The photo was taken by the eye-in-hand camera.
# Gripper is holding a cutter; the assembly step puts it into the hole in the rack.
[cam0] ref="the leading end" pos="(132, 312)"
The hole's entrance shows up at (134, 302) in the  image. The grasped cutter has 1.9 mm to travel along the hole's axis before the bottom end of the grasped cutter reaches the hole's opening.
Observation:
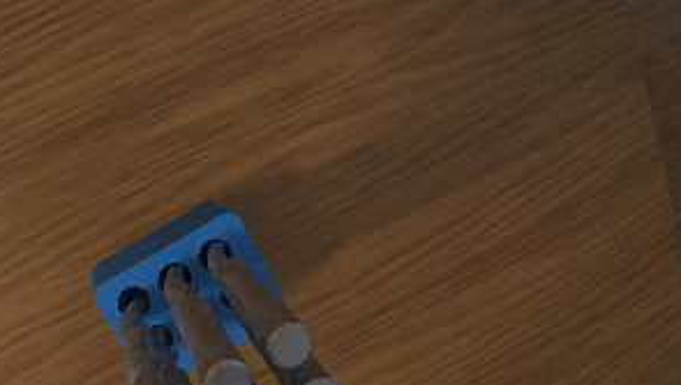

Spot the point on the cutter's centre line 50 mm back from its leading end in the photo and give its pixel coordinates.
(143, 363)
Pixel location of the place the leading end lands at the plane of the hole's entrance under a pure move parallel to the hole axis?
(132, 310)
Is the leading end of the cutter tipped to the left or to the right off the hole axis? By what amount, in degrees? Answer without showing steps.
right, 0.7 deg
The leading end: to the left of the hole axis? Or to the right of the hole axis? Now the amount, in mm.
left, 1.4 mm
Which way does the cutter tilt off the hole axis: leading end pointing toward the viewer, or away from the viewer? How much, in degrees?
toward, 0.1 deg
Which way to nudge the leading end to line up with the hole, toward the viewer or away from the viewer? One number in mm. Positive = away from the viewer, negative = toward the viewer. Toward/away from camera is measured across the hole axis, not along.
-3.0
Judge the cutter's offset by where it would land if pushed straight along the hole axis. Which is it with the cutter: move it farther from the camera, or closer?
Move it closer to the camera, 3.0 mm.
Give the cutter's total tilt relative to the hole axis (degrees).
0.7 deg
